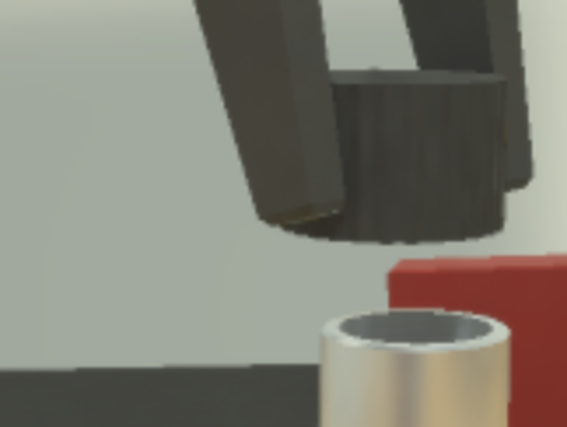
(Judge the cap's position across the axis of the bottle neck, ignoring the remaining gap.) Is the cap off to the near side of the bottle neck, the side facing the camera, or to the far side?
far

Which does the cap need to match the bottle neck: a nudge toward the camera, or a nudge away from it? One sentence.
It needs a nudge toward the camera.

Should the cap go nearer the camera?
Yes

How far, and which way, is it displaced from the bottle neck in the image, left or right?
3.4 mm left
